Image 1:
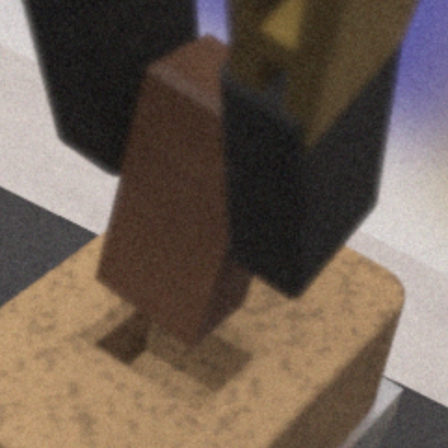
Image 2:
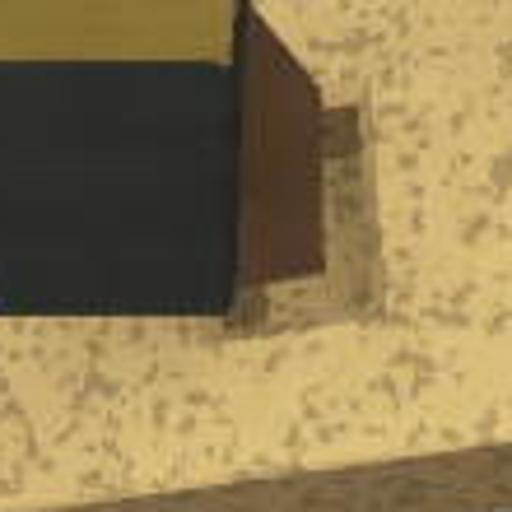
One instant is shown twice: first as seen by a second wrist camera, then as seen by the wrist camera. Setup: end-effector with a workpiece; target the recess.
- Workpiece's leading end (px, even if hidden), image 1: [167, 297]
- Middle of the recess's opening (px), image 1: [176, 342]
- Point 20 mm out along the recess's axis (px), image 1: [194, 213]
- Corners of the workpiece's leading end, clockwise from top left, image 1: [104, 285], [148, 252], [230, 310], [188, 346]
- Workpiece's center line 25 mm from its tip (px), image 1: [218, 131]
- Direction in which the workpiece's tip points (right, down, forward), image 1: [-0.26, 0.70, 0.66]
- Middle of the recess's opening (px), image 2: [283, 210]
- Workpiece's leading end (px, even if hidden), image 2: [259, 198]
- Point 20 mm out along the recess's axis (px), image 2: [174, 112]
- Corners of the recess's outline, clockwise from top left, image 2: [205, 125], [351, 96], [366, 299], [215, 325]
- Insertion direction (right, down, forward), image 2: [0.38, 0.31, 0.87]
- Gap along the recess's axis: 6.8 mm
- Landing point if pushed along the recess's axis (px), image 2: [293, 228]
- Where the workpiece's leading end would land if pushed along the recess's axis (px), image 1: [162, 339]

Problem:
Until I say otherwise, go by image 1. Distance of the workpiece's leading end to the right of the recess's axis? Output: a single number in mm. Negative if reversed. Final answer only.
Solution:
-1.6

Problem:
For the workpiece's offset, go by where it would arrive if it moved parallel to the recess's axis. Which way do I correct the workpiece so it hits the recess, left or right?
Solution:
right

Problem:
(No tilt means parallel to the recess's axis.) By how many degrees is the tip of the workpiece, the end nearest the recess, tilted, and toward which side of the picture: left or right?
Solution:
7° to the left

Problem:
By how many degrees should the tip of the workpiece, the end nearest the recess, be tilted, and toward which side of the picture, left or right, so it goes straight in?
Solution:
7° to the right

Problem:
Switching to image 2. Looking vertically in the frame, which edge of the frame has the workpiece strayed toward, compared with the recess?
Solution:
The bottom edge
